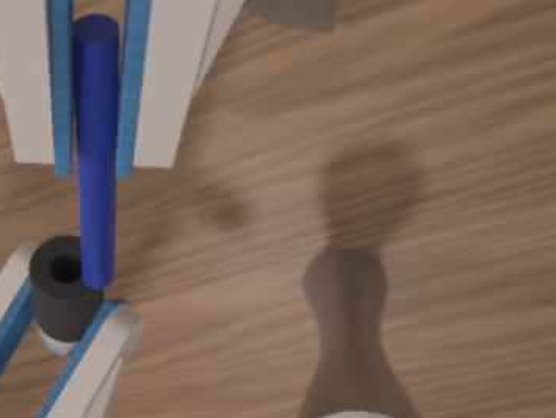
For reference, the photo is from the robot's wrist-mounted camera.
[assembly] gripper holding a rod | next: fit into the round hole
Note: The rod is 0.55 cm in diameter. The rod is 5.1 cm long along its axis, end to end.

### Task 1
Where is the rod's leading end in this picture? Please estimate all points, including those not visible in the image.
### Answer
(98, 275)
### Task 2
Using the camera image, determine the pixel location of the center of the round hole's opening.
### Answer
(66, 266)
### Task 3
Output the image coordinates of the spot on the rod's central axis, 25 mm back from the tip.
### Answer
(97, 179)
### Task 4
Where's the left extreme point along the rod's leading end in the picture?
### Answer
(82, 275)
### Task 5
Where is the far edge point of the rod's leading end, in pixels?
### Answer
(98, 261)
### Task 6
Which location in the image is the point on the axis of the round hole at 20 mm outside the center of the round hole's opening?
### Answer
(63, 198)
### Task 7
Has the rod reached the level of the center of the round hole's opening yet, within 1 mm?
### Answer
Yes
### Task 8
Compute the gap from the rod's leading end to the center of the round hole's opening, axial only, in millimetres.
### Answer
0.3 mm
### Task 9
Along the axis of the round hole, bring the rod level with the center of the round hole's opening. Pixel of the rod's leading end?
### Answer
(98, 276)
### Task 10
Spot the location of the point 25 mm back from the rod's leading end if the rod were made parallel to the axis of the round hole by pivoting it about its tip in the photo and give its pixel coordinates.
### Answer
(100, 187)
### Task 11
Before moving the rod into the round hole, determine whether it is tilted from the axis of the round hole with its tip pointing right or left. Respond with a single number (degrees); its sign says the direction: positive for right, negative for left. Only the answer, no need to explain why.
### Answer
1
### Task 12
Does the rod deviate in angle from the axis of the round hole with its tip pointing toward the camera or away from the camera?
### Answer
Toward
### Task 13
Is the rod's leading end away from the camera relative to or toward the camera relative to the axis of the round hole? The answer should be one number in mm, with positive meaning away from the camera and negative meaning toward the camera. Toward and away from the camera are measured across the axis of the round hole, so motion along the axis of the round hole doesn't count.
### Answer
-2.0
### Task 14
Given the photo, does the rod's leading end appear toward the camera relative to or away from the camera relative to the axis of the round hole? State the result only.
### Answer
Toward
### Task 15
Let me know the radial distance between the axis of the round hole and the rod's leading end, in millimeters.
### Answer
5.7 mm
